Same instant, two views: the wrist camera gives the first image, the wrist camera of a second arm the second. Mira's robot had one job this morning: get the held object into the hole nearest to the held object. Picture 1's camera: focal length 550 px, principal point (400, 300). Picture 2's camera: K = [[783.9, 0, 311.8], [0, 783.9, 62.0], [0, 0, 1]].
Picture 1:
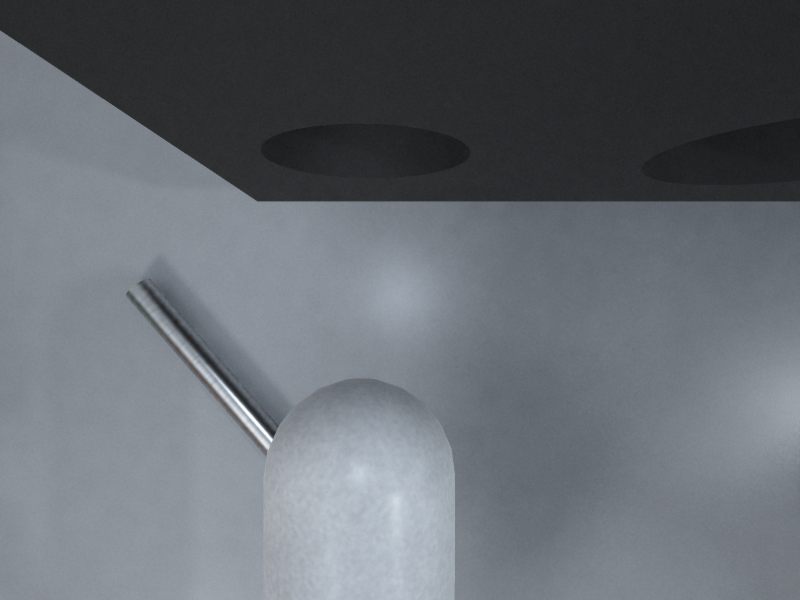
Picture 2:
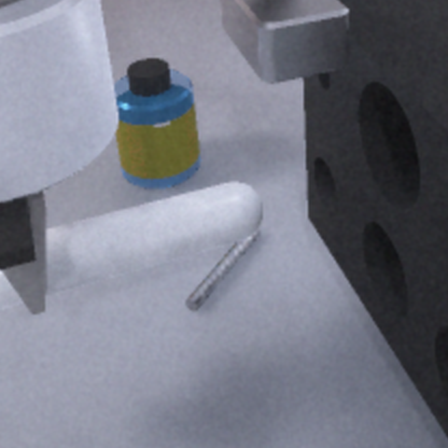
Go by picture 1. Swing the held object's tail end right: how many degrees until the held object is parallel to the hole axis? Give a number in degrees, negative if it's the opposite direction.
0

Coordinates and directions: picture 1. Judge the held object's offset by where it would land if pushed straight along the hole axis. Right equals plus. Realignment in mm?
1 mm

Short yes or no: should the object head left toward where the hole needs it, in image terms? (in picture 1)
No

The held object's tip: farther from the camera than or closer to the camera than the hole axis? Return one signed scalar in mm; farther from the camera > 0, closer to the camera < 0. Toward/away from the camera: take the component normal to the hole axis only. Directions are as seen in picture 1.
+1

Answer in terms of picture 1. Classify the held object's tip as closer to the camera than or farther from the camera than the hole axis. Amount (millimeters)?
farther, 1 mm
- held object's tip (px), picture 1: (360, 381)
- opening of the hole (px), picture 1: (366, 156)
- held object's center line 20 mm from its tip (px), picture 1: (360, 533)
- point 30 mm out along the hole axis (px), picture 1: (366, 387)
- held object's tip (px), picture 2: (261, 204)
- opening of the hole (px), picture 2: (325, 187)
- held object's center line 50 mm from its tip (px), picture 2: (143, 236)
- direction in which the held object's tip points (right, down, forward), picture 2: [0.93, -0.20, 0.32]
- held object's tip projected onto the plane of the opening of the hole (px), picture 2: (325, 186)
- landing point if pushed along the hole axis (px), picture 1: (360, 157)

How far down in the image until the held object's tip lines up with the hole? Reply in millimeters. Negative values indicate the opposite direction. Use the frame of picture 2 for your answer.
0
